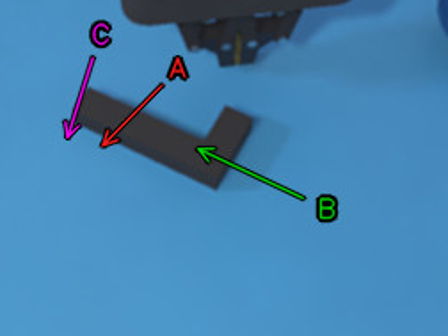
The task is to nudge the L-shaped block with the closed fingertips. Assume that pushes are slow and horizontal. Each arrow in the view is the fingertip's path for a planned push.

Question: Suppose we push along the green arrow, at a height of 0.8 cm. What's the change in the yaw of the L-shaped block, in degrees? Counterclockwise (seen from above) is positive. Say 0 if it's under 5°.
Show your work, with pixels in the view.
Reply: The push goes from [303, 198] to [198, 149].
In the view, it goes mostly left.
The center of mass is at [168, 137].
The push's line passes through the center of mass.
Pushing left, through the center of mass, slides it with almost no turn.
Answer: 0
